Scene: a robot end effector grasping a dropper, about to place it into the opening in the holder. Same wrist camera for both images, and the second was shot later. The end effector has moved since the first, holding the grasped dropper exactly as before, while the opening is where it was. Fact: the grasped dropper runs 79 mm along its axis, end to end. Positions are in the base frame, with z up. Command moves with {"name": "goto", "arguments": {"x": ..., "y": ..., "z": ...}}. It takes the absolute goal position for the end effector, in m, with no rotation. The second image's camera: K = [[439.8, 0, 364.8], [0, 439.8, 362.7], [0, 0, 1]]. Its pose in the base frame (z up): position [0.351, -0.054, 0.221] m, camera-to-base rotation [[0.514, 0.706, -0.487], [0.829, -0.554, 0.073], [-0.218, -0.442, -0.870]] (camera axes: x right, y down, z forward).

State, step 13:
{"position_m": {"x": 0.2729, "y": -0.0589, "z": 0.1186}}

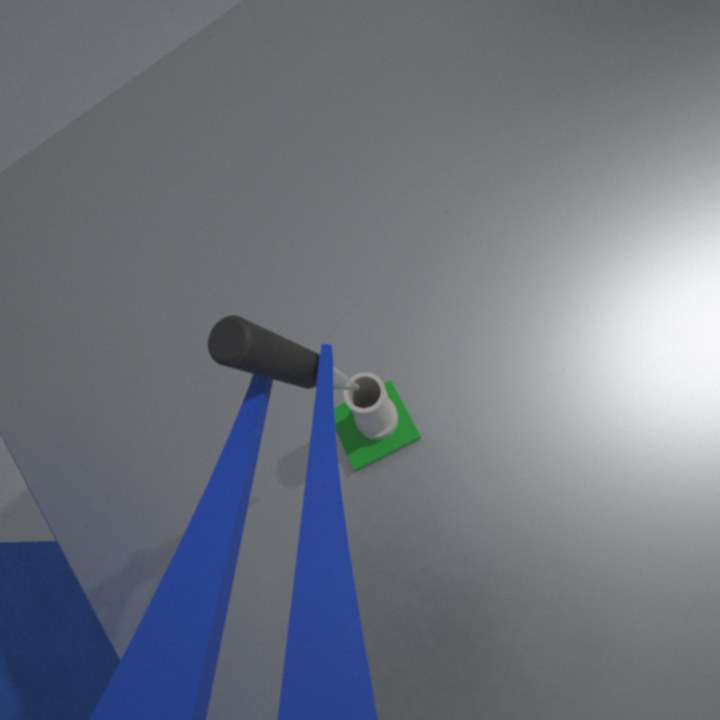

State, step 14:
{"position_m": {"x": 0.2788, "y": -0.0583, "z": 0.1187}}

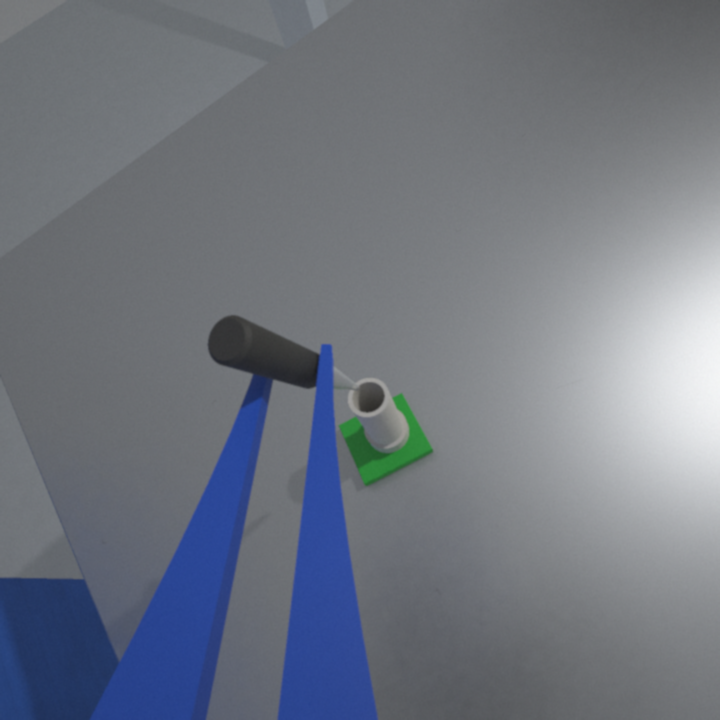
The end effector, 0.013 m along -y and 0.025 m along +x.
{"name": "goto", "arguments": {"x": 0.3038, "y": -0.0713, "z": 0.1187}}
